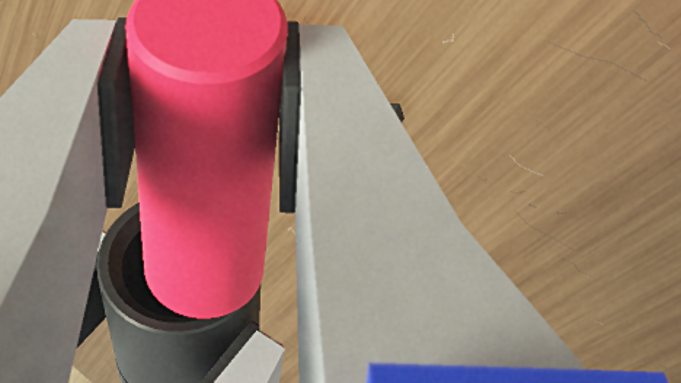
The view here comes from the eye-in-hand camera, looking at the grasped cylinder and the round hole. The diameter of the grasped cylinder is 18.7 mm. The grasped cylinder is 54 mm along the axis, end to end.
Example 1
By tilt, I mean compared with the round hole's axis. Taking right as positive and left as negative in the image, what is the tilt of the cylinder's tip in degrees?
-2°
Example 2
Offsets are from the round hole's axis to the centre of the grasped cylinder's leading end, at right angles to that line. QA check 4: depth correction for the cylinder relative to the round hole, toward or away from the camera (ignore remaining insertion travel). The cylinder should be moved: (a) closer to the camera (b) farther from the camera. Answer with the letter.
b
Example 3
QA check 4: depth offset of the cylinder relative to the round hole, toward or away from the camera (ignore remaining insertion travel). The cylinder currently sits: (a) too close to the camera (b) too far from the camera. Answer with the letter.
a
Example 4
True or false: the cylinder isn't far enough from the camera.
True
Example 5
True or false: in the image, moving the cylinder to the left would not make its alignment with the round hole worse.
True
